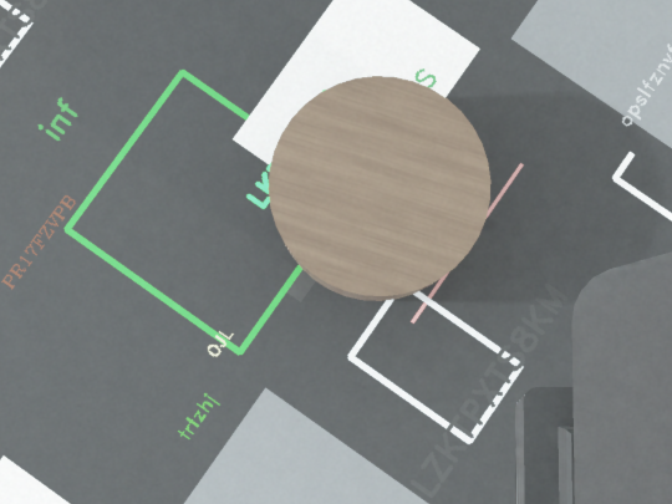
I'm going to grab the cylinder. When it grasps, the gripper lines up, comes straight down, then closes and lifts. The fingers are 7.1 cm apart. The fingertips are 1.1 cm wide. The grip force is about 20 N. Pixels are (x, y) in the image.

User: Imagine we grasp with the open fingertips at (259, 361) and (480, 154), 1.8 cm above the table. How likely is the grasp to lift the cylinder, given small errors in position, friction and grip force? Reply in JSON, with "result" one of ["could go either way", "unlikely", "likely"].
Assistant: {"result": "could go either way"}
